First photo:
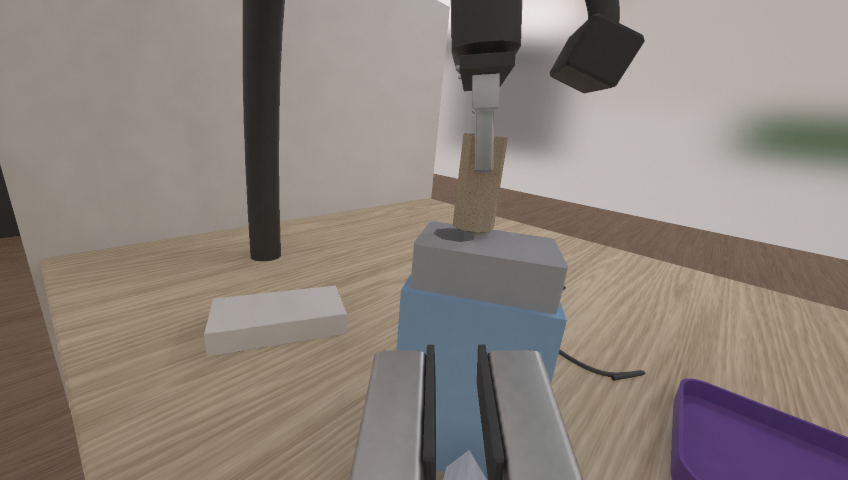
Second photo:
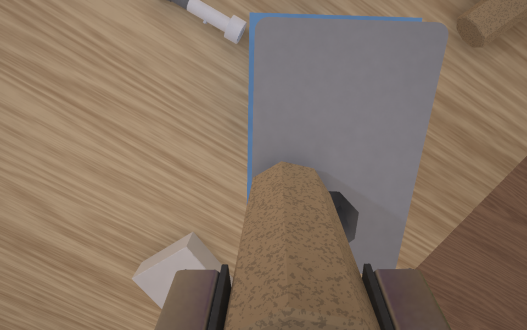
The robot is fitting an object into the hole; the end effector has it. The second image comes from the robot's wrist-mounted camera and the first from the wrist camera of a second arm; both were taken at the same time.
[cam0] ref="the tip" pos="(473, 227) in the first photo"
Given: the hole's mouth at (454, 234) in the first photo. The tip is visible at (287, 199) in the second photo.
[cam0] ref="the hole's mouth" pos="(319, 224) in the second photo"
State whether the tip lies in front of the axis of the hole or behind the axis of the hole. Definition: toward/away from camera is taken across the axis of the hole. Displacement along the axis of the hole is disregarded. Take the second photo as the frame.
in front
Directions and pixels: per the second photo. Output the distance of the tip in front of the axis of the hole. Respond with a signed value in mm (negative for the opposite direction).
+12
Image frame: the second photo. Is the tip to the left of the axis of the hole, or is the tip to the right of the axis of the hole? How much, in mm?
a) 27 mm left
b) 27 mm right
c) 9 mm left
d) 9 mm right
c
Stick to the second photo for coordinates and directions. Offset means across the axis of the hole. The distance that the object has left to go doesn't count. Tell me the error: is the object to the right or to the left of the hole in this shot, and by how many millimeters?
To the left, 9 millimeters
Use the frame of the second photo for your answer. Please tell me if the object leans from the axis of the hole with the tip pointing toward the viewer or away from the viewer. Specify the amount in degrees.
0 deg
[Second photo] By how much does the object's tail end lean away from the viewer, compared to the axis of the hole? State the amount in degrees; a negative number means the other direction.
0
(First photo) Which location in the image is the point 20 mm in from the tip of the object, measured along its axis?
(477, 195)
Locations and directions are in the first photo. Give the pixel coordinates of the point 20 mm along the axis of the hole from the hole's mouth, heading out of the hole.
(458, 201)
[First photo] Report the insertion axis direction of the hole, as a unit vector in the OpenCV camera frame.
[-0.09, 0.95, 0.31]
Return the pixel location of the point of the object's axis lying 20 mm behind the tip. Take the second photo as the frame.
(290, 236)
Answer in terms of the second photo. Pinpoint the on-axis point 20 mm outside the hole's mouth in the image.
(330, 264)
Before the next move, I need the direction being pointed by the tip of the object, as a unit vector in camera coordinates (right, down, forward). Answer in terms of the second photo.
[0.04, -0.35, 0.94]
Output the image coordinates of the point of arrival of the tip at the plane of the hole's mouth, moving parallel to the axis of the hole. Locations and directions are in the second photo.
(287, 194)
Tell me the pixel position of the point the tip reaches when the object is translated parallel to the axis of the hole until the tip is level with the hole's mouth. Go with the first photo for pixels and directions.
(472, 231)
